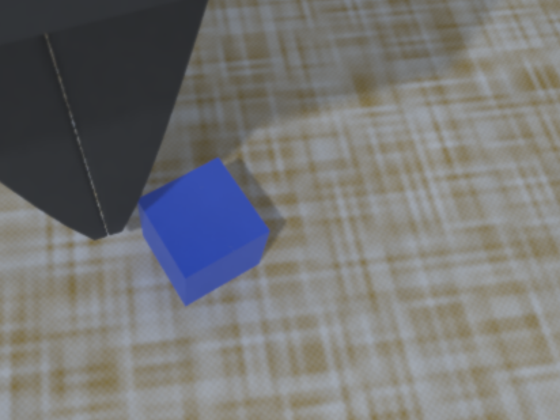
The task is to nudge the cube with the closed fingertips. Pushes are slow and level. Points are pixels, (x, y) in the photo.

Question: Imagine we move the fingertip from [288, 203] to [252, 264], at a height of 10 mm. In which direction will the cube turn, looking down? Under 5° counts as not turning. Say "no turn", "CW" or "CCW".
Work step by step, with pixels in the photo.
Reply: In the photo, it goes mostly down.
The center of mass is at [201, 233].
The push's line passes right of the center of mass.
Pushing down, right of the center of mass, turns it clockwise.
Answer: CW
